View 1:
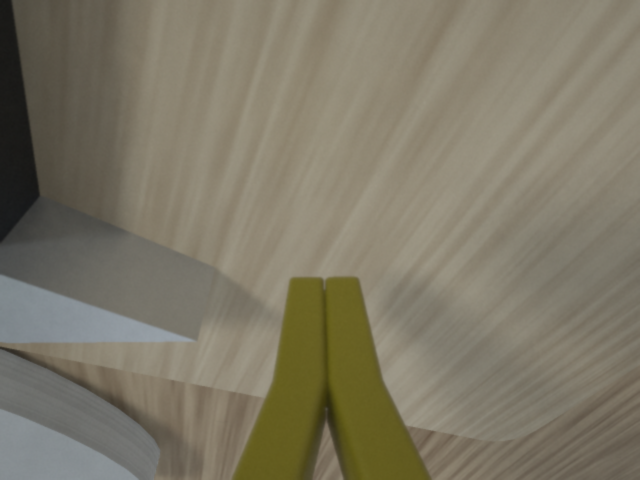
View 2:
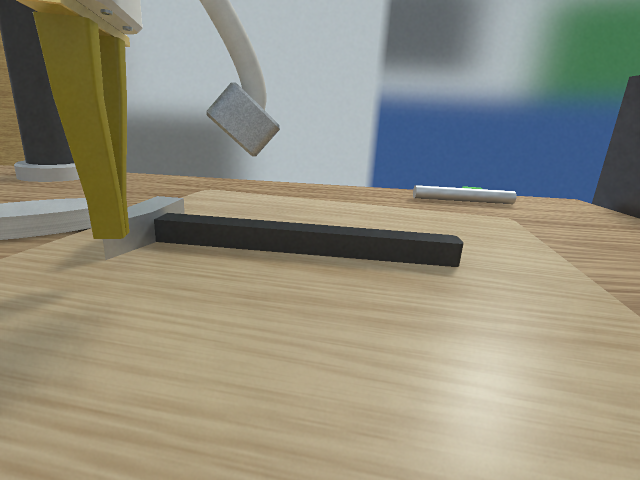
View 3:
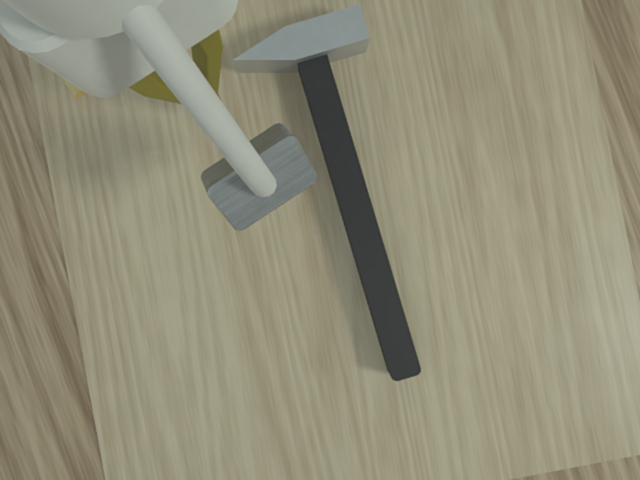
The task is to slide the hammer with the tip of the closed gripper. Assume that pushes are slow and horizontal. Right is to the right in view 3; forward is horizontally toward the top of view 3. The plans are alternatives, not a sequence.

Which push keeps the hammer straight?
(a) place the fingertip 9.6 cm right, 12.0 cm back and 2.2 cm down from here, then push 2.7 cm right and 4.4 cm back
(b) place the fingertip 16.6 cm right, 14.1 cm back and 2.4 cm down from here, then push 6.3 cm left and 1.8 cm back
(a)

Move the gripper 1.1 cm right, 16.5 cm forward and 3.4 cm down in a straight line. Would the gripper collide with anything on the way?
Yes

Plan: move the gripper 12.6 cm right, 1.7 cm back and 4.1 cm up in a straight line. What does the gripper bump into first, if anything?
Nothing
